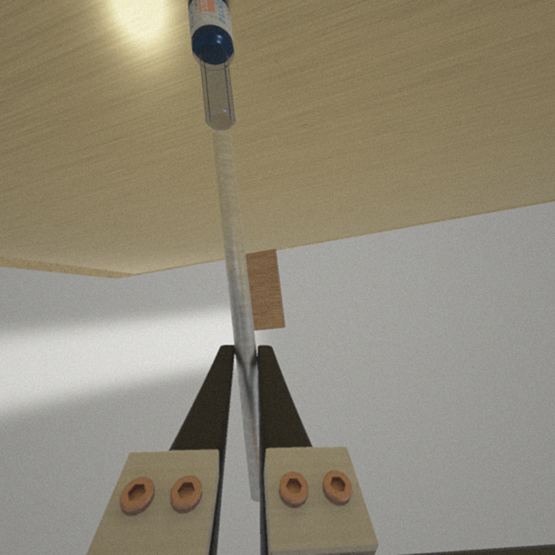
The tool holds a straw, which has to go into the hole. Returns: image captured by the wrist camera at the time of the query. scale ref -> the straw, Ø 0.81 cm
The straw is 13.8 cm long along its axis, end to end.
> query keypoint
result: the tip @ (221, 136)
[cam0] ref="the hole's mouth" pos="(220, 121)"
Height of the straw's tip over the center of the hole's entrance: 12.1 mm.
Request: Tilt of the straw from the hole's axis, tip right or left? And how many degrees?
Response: 0°
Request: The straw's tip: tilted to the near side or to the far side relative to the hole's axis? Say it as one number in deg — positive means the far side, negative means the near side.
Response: 0
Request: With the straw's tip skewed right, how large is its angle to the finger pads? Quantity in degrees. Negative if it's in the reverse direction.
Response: -9
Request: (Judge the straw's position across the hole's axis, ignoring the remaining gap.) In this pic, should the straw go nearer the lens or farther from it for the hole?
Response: Farther
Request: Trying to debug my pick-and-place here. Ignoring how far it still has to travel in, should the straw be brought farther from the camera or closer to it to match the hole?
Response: Farther
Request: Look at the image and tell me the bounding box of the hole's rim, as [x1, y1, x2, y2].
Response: [209, 113, 231, 128]
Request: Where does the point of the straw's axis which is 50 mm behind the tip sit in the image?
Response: (234, 254)
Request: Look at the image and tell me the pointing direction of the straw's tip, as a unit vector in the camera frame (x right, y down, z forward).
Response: [-0.13, -0.99, 0.11]
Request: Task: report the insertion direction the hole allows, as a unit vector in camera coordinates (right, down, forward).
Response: [-0.12, -0.99, 0.11]
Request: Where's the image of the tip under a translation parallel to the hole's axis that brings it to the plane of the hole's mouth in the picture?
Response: (218, 109)
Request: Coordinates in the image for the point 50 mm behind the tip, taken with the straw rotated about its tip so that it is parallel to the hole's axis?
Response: (233, 254)
